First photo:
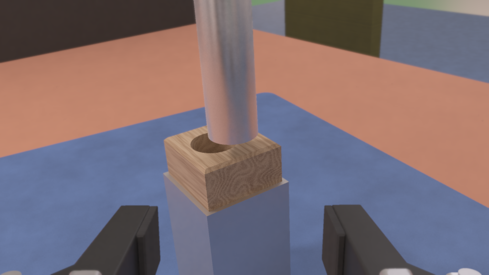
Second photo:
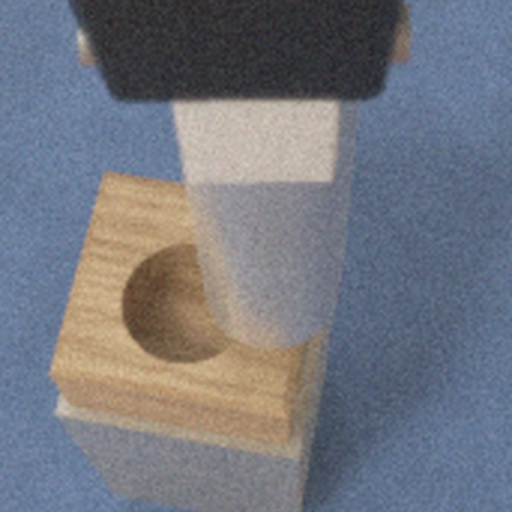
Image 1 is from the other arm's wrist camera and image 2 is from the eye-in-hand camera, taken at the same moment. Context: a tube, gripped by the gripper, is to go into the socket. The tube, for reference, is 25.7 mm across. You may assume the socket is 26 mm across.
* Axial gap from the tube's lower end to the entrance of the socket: 11.0 mm
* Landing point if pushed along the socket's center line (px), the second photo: (273, 306)
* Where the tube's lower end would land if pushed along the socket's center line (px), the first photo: (234, 152)
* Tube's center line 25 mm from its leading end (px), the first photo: (229, 87)
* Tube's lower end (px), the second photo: (272, 286)
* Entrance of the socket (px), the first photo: (214, 142)
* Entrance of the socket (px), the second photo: (185, 302)
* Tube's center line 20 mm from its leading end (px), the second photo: (270, 242)
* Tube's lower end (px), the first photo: (233, 133)
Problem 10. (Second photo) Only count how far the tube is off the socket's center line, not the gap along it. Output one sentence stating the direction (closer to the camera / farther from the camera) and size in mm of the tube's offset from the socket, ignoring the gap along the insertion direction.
The tube is 3.4 mm closer to the camera.
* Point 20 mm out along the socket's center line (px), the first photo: (210, 108)
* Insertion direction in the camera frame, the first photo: [0.06, 0.90, 0.43]
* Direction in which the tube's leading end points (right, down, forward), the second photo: [-0.02, 0.41, 0.91]
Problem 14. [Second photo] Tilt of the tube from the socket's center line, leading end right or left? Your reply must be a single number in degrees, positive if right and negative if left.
0
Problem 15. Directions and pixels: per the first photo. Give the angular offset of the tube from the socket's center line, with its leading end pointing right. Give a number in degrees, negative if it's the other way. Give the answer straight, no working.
0
